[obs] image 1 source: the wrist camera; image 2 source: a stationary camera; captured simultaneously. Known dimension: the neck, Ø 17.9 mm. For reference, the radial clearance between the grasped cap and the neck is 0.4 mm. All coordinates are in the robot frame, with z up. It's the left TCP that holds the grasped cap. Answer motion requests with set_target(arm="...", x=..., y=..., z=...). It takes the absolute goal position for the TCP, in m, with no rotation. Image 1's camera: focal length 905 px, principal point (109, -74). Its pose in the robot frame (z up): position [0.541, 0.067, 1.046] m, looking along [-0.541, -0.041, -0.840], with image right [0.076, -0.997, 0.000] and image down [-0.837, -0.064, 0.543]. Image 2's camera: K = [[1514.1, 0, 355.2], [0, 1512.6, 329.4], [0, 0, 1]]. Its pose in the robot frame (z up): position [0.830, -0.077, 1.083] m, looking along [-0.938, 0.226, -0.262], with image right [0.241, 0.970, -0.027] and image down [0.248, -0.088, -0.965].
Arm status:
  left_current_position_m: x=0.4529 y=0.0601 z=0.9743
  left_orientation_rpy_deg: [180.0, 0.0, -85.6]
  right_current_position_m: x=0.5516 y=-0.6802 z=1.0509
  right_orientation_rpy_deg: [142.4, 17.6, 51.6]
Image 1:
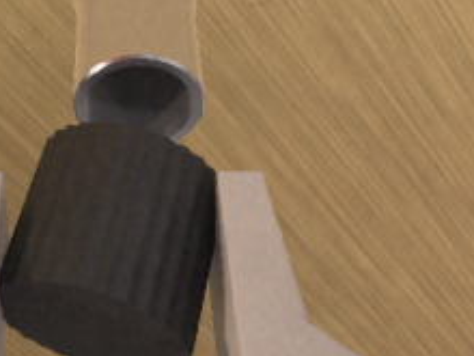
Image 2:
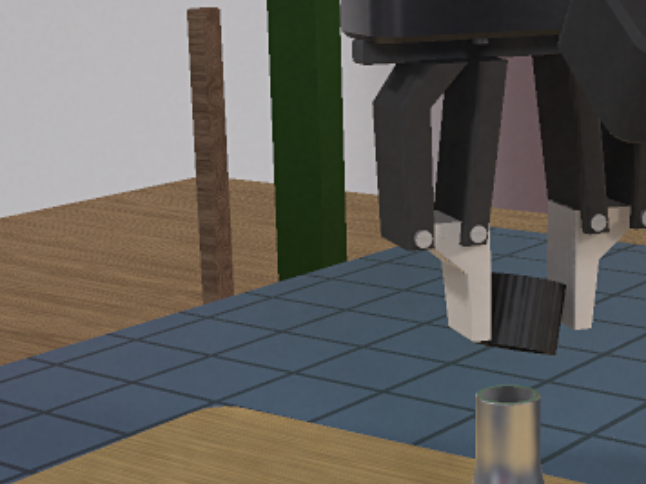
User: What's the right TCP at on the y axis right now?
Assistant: -0.6802 m
